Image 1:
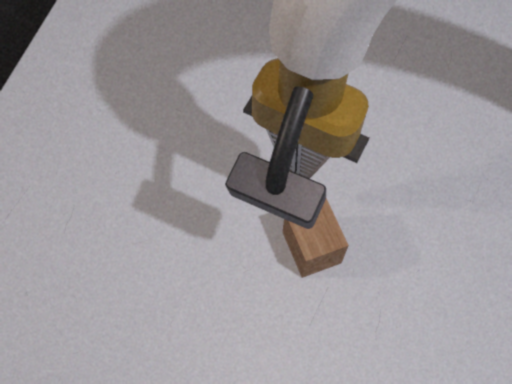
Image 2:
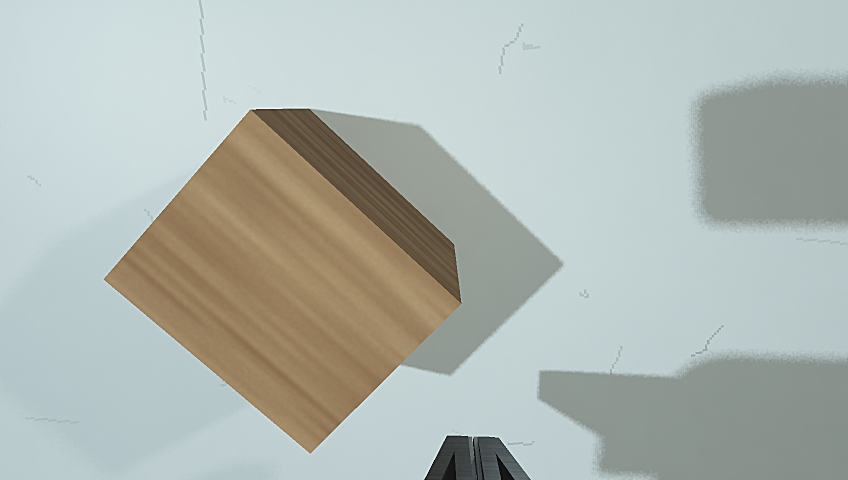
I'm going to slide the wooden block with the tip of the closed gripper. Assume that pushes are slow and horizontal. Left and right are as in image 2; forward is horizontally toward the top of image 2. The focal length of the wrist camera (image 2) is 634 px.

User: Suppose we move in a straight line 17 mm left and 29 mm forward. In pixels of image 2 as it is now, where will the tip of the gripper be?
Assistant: (380, 308)

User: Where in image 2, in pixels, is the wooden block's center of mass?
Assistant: (309, 258)

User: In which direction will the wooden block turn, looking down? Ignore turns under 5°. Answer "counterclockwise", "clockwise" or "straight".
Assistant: counterclockwise

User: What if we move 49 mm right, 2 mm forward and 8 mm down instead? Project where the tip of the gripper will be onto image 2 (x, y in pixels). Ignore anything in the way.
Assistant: (710, 428)

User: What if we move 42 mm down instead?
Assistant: (463, 366)

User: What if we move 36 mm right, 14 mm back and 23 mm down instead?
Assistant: (619, 456)
